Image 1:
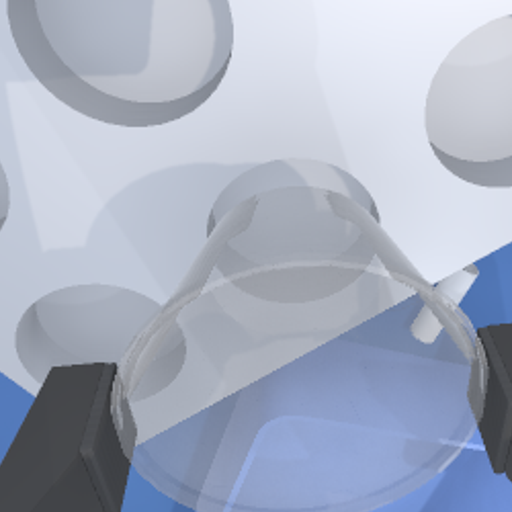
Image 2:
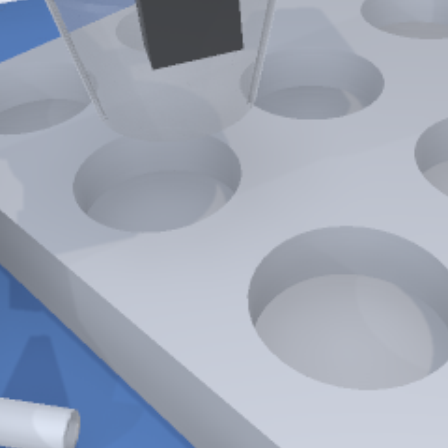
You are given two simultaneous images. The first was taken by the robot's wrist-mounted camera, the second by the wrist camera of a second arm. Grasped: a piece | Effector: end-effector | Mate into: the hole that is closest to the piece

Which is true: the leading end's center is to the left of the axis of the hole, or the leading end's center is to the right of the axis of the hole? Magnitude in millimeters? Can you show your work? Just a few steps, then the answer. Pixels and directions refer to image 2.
Leading end at (176, 95), hole at (157, 175)
Gap along the axis ≈ 26.5 mm
Pushed straight in, it lands at (184, 170)
Its miss has a component of 27.3 px right
Scale that way ≈ 3.32 px/mm
Offset = 27.3 / 3.32 = 8.2 mm
Answer: right, 8.2 mm
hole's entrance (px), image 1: (295, 235)
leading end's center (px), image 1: (297, 267)
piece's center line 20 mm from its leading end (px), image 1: (301, 322)
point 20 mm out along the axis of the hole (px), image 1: (297, 277)
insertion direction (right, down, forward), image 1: [-0.12, -0.48, 0.87]
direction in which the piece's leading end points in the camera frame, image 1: [-0.12, -0.48, 0.87]
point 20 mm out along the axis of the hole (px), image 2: (150, 119)
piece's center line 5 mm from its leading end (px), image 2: (174, 80)
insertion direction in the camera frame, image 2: [0.08, 0.86, 0.50]
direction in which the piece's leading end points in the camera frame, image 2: [0.08, 0.86, 0.50]
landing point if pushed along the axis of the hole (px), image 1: (293, 211)
